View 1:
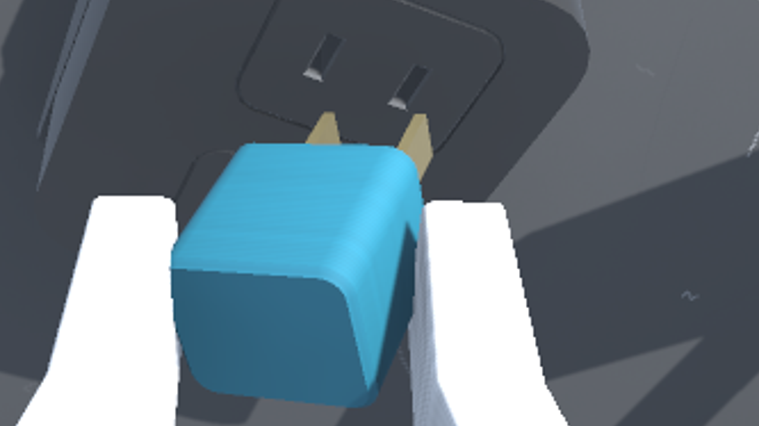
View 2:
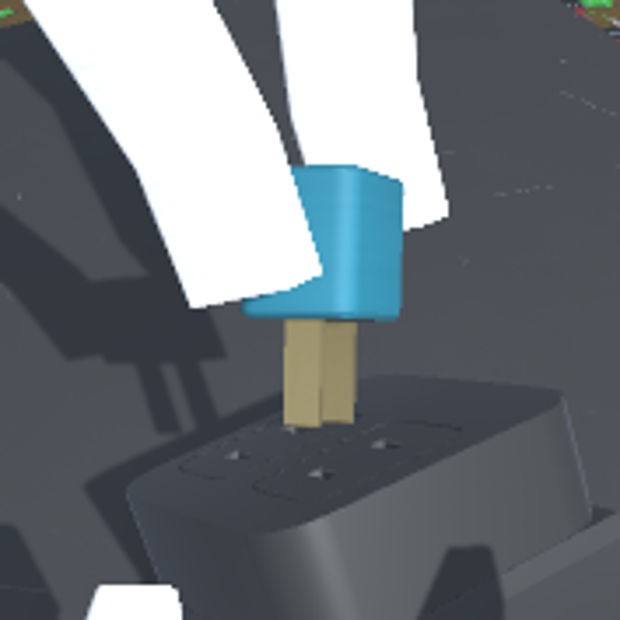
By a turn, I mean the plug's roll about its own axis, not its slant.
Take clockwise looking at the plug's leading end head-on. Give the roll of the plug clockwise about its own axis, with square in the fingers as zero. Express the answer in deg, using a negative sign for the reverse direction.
+13
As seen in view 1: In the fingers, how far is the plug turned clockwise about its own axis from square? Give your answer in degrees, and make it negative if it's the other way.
-13
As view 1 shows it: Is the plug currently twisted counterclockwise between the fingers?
Yes
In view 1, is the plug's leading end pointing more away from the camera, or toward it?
Away
